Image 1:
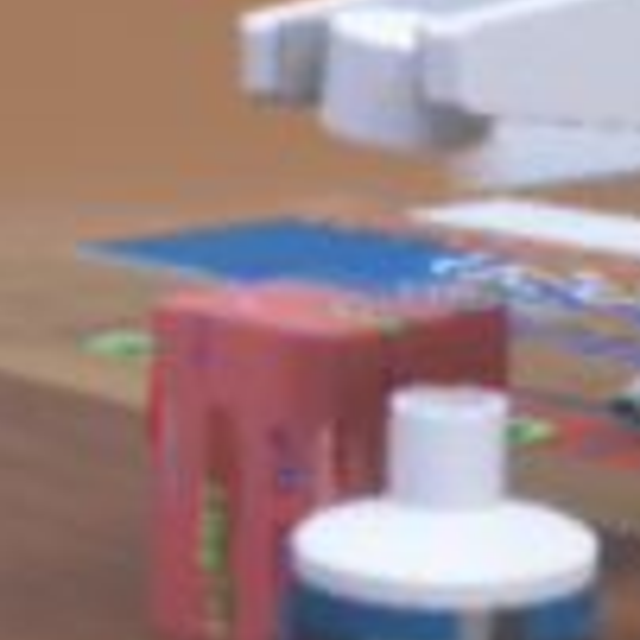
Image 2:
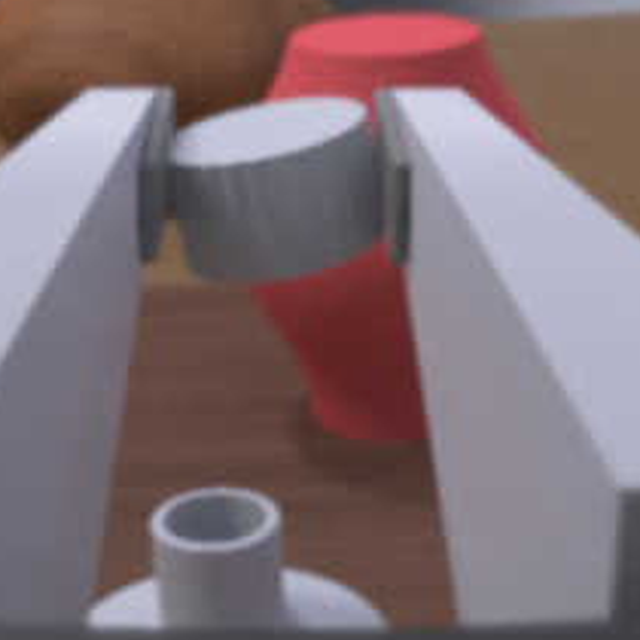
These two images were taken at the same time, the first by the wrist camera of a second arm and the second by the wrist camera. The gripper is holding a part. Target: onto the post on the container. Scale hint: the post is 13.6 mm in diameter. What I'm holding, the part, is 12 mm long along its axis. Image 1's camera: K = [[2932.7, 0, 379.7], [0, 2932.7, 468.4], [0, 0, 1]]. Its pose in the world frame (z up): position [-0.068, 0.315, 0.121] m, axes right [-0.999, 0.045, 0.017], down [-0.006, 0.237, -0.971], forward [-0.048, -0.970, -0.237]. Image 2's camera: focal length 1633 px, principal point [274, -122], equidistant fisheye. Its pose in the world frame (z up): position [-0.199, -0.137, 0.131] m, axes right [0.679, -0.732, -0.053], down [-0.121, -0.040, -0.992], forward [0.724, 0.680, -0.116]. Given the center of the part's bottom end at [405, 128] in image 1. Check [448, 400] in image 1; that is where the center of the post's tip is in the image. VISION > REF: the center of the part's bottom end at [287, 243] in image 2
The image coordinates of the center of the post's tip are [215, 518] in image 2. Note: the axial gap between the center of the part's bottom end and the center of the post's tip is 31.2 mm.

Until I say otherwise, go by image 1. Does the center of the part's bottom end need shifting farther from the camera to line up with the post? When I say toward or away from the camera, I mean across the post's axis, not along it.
no
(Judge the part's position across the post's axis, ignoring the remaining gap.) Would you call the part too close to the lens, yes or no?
No
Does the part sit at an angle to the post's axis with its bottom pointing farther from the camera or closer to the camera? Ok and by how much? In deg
6.4° farther
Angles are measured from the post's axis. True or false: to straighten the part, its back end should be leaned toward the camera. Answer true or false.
false
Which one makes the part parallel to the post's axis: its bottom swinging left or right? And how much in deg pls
6.0° right
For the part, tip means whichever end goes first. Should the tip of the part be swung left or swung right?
It should be swung right.
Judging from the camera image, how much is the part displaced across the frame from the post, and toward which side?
6 mm toward the left
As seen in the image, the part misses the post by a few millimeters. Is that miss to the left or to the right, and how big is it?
To the left, 6 mm
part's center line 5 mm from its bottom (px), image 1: [410, 87]
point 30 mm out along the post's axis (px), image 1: [454, 148]
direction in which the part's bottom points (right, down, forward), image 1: [-0.12, 0.93, 0.34]
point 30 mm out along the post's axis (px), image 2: [195, 255]
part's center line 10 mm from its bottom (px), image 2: [266, 148]
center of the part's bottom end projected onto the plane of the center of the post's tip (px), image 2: [302, 520]
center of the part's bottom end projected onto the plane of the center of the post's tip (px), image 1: [400, 386]
